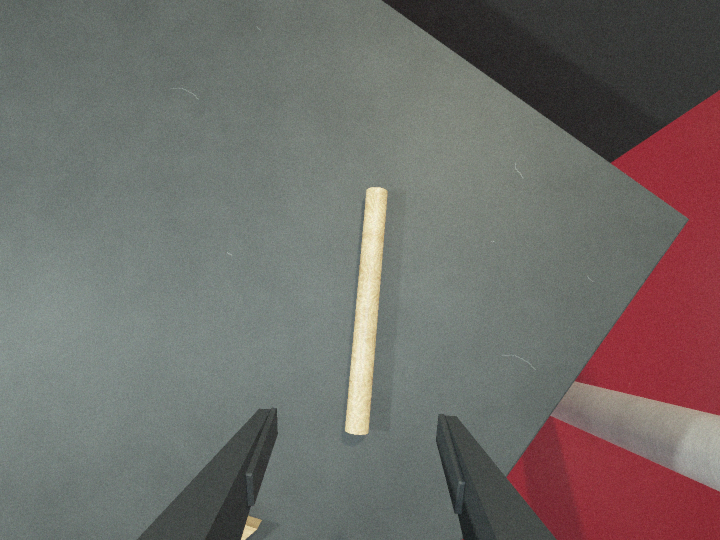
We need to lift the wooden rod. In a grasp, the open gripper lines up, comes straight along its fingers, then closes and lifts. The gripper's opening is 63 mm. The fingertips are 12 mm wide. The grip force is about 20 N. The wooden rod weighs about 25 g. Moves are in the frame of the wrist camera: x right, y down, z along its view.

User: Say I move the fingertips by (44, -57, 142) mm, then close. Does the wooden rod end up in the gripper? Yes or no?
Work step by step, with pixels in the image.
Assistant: Open fingertips: (374, 273) and (455, 276)
Their height above the table: 6 mm
Way in: a finger hits the wooden rod at (371, 286).
Answer: No
